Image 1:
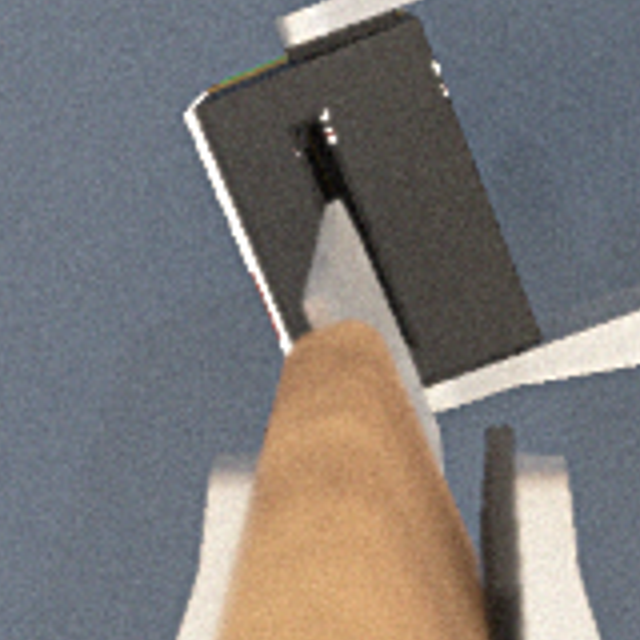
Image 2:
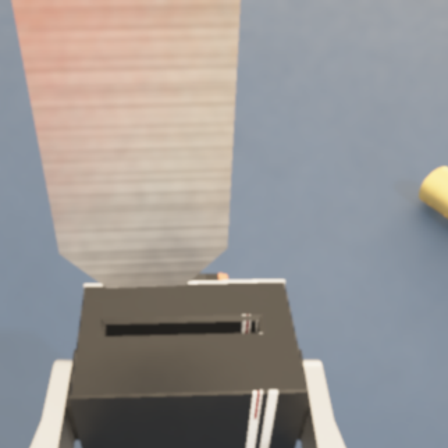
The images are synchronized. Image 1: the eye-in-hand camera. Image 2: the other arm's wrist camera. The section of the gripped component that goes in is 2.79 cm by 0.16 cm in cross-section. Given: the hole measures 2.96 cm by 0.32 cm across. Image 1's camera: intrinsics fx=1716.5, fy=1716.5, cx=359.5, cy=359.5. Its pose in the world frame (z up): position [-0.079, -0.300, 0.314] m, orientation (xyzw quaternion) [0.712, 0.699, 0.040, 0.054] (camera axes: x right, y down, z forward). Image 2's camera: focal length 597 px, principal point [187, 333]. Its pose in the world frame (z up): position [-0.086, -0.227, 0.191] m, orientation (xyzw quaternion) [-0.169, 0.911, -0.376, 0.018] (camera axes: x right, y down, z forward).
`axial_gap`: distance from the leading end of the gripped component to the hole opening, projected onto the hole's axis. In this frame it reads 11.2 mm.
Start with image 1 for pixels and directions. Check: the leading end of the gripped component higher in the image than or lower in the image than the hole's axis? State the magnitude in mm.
5.5 mm lower
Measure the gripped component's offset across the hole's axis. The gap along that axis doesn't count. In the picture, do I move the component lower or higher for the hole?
Move it higher in the picture.
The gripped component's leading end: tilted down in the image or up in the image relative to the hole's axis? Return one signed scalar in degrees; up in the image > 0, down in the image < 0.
1
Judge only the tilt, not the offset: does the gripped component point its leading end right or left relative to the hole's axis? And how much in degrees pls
2° right
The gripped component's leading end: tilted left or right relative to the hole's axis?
Right
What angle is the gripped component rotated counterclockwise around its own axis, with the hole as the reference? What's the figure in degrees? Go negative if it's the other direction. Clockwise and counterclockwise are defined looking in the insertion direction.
1
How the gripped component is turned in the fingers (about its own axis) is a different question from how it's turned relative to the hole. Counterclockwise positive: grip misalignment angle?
+23°
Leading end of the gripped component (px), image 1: [384, 304]
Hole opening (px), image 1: [355, 241]
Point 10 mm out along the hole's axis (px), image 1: [356, 255]
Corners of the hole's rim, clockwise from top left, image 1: [295, 130], [320, 120], [413, 348], [388, 358]
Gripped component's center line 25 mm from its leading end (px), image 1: [383, 356]
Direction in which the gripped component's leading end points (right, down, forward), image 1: [0.02, -0.23, 0.97]
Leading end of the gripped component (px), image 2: [146, 285]
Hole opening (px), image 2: [182, 325]
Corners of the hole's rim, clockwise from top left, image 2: [105, 321], [258, 317], [260, 329], [104, 333]
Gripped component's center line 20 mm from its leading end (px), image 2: [139, 184]
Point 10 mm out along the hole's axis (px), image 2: [181, 286]
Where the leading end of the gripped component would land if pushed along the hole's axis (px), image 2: [149, 329]
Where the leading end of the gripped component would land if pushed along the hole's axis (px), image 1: [380, 287]
